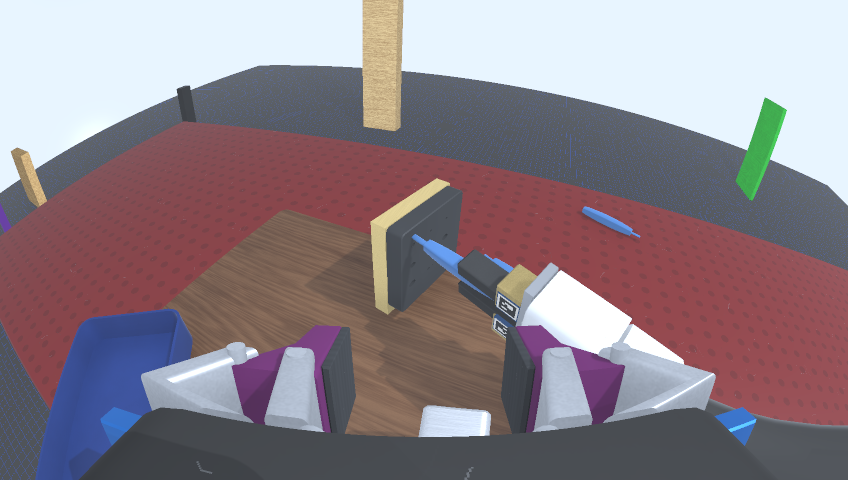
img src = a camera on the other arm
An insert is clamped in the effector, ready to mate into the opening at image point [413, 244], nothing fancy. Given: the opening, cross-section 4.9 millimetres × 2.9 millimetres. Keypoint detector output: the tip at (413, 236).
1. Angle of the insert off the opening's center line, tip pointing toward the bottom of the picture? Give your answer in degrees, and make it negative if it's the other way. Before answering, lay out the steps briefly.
Tip at (413, 236)
30 mm back along its center line: (446, 258)
If it were straight, that would be at (449, 252)
The difference has a component of 6.7 px toward the bottom of the picture
At about 1.48 px/mm, that's 6.7 / 1.48 = 4.5 mm
Its tail end leans asin(4.5 / 30) = 9° that way, so its tip points toward the top of the picture
Answer: -9
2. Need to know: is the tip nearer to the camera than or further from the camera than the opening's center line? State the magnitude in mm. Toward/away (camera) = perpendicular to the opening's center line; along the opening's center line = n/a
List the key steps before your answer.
Tip at (413, 236), opening at (413, 244)
Gap along the axis ≈ 0.4 mm
Pushed straight in, it lands at (413, 235)
Its miss has a component of 3.9 px nearer to the camera
Scale that way ≈ 0.65 px/mm
Offset = 3.9 / 0.65 = 6.0 mm
Answer: Nearer, 6.0 mm
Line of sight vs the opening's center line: 63 degrees
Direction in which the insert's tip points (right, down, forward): [-0.76, -0.50, 0.43]
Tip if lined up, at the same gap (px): (413, 245)
